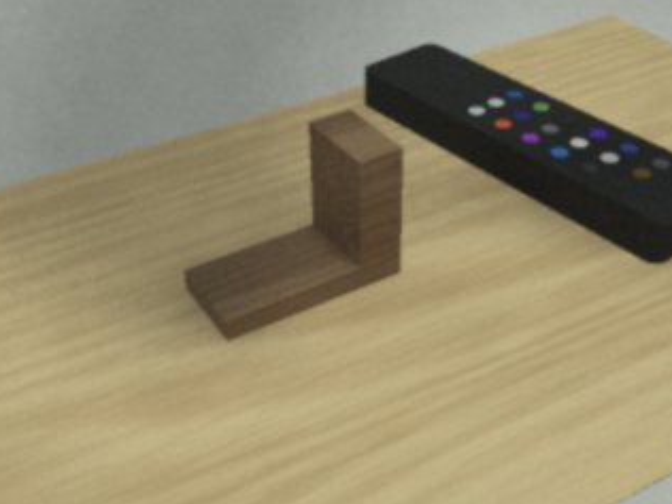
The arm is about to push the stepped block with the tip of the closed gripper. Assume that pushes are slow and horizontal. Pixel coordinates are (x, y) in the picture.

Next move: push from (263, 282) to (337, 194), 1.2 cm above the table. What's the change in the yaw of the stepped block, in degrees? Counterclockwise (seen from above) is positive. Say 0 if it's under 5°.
-35
